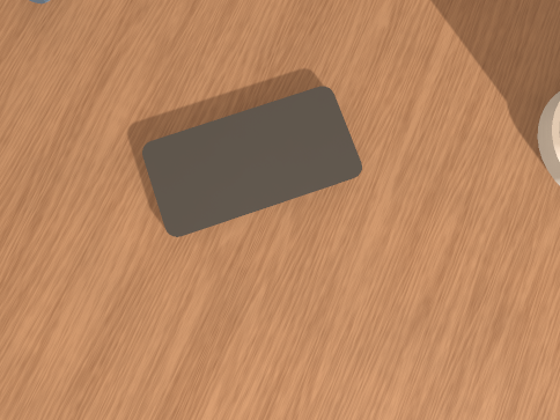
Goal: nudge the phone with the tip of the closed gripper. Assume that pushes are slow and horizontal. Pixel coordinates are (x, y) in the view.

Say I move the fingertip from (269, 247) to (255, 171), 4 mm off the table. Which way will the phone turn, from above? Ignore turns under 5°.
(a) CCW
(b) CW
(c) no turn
c
